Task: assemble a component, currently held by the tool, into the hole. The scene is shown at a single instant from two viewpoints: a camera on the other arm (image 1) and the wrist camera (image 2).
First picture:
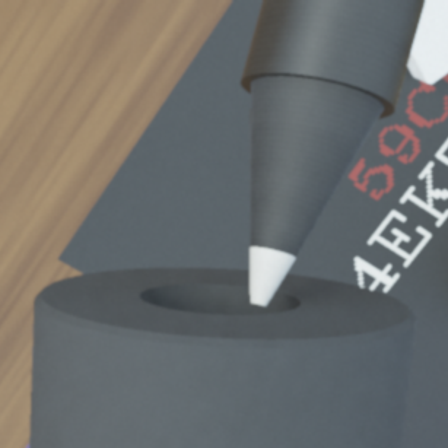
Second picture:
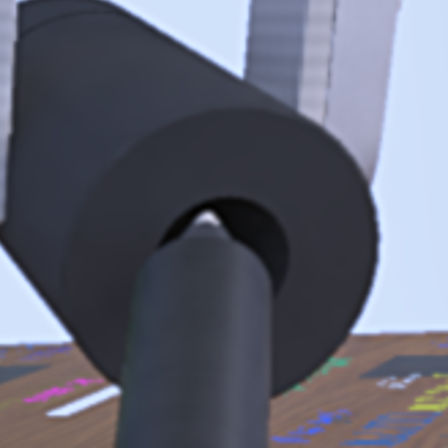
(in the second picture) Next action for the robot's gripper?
Tilt the component's back end 15 deg right and 12 deg toward the top of the picture, pivoting on its leading end. Shift the component 1 mm right and 3 mm toward the bottom of the picture. Then slide it straight in.
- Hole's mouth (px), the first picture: (218, 298)
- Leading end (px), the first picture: (258, 304)
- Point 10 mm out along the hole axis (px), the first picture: (230, 136)
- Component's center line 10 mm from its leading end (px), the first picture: (303, 142)
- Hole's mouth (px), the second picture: (221, 263)
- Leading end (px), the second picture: (206, 219)
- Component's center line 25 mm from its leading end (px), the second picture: (195, 383)
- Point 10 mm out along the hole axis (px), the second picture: (260, 298)
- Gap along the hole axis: 0 mm
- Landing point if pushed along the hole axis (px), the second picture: (205, 218)
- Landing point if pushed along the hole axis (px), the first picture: (257, 309)

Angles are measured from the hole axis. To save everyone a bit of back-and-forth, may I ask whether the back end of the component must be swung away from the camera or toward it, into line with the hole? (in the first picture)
Toward

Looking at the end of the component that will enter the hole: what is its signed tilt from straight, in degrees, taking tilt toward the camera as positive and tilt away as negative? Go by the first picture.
16°
